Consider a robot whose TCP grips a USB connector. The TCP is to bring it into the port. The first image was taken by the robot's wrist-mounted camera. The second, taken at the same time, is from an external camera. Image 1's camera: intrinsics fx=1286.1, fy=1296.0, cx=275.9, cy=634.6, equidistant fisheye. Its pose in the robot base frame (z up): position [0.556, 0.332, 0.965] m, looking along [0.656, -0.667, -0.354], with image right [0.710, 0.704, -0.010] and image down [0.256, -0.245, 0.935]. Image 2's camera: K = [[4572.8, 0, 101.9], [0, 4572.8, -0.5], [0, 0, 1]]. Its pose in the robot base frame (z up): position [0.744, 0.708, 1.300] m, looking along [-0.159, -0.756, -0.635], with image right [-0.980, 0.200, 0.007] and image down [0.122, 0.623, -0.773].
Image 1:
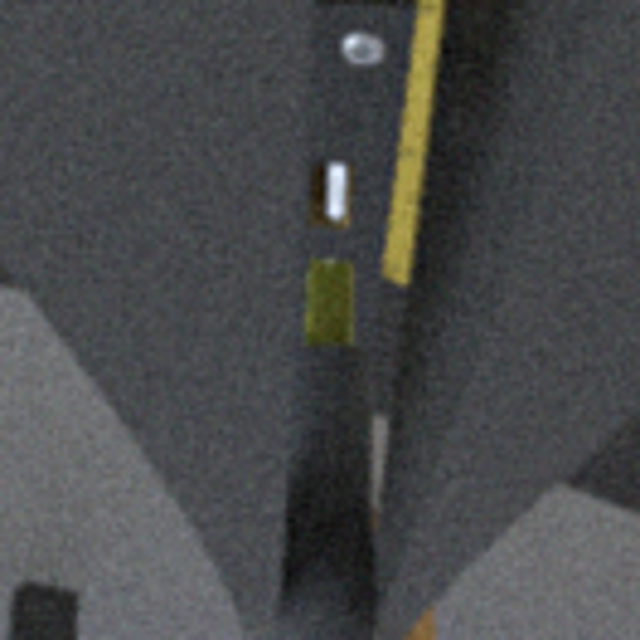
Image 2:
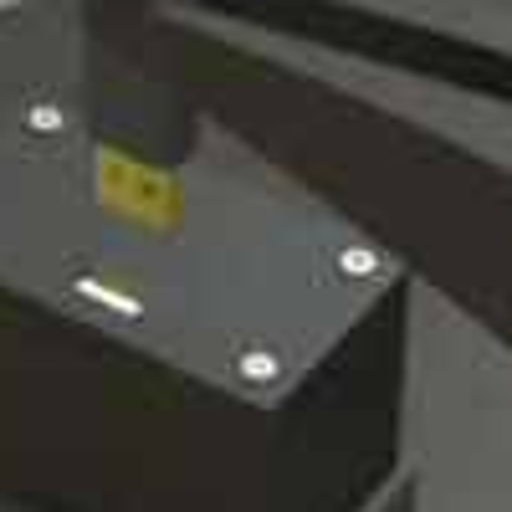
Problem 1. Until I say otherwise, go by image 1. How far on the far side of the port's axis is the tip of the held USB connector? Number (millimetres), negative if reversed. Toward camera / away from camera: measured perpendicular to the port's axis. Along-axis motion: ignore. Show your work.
Image 1: leading end at (327,290), port at (329,196)
Image 2: leading end at (140,205), port at (112,289)
Let g be the gap along the axis, d the offset away from image 1's camera, and s the offset to the right in image 1
s ≈ -0.4 mm
In image 1 it looks 10.6 mm out along the axis: 0.76 g + 0.64 d = 10.6
In image 2 it looks 3.8 mm across the axis (right is positive): -0.86 d - 0.51 s = 3.8
Solving: g = 17.5 mm, d = -4.2 mm
So: -4.2
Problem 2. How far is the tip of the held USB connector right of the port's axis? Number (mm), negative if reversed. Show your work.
Leading end at (327,290), port at (329,196)
Gap along the axis ≈ 17.3 mm
Pushed straight in, it lands at (326,174)
Its miss has a component of 3.3 px left
Scale that way ≈ 8.26 px/mm
Offset = 3.3 / 8.26 = 0.4 mm
So: -0.4
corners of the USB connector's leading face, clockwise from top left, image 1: (309,257), (351,259), (344,320), (306,319)
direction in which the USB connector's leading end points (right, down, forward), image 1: [0.03, -0.94, 0.34]
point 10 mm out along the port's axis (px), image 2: (112,236)
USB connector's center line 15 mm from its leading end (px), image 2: (141,121)
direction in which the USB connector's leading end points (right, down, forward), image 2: [0.00, 0.79, 0.62]
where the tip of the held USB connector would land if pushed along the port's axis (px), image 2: (139,298)
